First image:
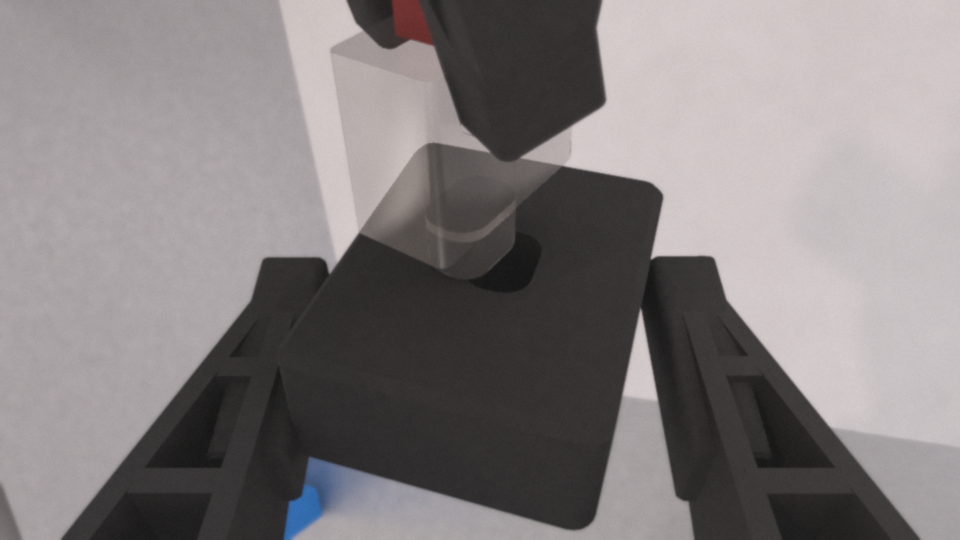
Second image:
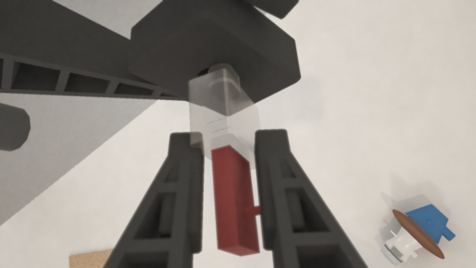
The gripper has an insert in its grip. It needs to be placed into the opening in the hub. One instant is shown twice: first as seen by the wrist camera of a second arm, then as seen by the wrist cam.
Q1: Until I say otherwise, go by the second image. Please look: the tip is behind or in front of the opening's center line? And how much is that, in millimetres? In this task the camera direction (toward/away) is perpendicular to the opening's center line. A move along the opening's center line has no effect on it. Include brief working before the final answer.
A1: The second image: tip at [223, 73], opening at [214, 77]
The first image: tip at [472, 250], opening at [503, 259]
Let g be the gap along the axis, d the offset away from the second image's camera, and s the offset to the right in the second image
s ≈ 2.8 mm
In the second image it looks -1.2 mm out along the axis: 0.82 g + 0.57 d - 0.01 s = -1.2
In the first image it looks -3.7 mm across the axis (right is positive): 0.84 d - 0.55 s = -3.7
Solving: g = 0.4 mm, d = -2.6 mm
Answer: in front, 2.6 mm
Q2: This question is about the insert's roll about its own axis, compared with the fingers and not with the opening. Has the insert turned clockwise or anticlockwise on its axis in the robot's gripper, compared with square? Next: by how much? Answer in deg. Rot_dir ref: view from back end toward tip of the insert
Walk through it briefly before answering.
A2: Across its tip, its midline runs from [213, 77] to [234, 70]
Square in the fingers, that would run from [212, 74] to [235, 72]
So it's rolled about 24° anticlockwise
Answer: anticlockwise, 24°
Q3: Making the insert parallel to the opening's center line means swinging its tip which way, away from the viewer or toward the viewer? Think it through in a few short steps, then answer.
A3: If it were straight, the insert would be seen about 55° from end-on
It's seen about 53° from end-on
Its back end leans 55 - 53 = 2° toward the viewer, so its tip points away from the viewer
Answer: toward
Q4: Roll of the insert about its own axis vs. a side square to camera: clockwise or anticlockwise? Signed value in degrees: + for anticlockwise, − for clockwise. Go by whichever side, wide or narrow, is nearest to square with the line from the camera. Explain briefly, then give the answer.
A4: Across its tip, its midline runs from [213, 77] to [234, 70]
Square to the camera, that would run from [212, 74] to [235, 72]
So it's rolled about 23° anticlockwise
Answer: 23
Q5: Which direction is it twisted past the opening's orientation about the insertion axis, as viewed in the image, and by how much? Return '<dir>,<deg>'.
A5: clockwise,18
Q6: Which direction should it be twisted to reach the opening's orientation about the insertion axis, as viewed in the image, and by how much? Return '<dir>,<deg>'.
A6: counterclockwise,18
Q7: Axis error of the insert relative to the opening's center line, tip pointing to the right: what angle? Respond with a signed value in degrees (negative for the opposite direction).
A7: -2
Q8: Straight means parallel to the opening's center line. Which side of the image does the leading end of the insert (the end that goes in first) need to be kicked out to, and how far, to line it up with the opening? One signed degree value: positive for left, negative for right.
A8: -2°
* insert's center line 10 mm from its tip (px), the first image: [470, 179]
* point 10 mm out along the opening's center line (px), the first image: [507, 189]
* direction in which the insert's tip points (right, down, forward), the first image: [0.02, 0.76, 0.65]
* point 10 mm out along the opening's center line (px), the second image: [216, 105]
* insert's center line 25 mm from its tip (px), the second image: [230, 145]
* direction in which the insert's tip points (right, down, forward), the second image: [-0.09, -0.88, 0.47]
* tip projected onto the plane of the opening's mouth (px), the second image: [223, 72]
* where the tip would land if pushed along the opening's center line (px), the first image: [472, 252]
